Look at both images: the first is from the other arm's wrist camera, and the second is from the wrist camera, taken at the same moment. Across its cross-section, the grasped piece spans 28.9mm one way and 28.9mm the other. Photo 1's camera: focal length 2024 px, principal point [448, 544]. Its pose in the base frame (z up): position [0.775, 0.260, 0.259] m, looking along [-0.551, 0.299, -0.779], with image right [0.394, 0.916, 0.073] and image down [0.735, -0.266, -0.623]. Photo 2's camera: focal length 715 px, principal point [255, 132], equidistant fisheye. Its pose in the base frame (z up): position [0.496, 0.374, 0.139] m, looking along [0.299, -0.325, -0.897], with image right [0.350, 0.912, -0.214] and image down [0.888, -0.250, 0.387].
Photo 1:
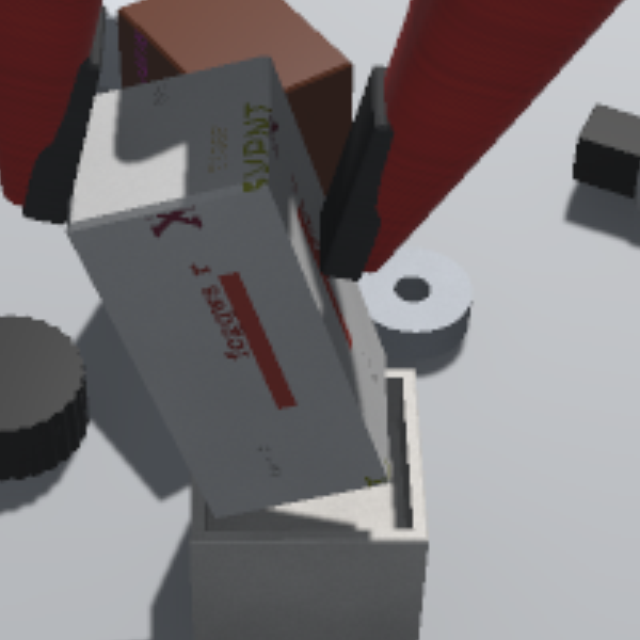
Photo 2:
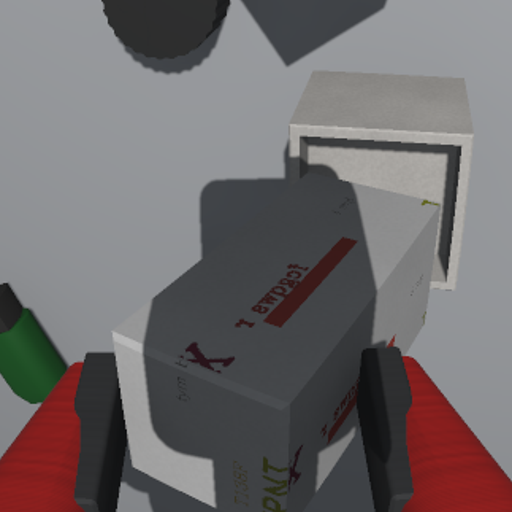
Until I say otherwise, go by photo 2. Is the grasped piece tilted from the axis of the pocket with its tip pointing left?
No
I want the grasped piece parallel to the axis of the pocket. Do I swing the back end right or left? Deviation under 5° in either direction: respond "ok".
Right
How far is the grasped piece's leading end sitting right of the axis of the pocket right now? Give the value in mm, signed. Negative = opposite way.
-0.6
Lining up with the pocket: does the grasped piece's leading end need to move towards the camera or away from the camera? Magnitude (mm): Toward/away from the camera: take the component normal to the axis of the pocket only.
Towards, 4.1 mm
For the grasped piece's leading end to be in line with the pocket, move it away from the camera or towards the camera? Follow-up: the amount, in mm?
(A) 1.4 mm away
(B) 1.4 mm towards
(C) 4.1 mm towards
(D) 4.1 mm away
C
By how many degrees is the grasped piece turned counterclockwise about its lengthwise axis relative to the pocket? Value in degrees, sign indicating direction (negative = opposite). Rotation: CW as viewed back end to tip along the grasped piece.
-1
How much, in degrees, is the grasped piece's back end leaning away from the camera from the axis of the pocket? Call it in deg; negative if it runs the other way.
-1
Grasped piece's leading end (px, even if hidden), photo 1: [303, 437]
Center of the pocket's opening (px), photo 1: [306, 451]
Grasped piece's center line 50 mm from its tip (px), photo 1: [202, 212]
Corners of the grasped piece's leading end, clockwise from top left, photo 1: [226, 394], [381, 362], [385, 483], [222, 516]
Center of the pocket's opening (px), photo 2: [376, 212]
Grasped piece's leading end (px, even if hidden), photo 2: [369, 247]
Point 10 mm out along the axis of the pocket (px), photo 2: [373, 236]
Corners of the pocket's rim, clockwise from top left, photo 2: [299, 135], [461, 145], [446, 282], [299, 270]
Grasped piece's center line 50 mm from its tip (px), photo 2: [247, 388]
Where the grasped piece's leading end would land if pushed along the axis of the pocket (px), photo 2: [372, 228]
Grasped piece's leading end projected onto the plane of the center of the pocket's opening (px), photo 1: [302, 469]
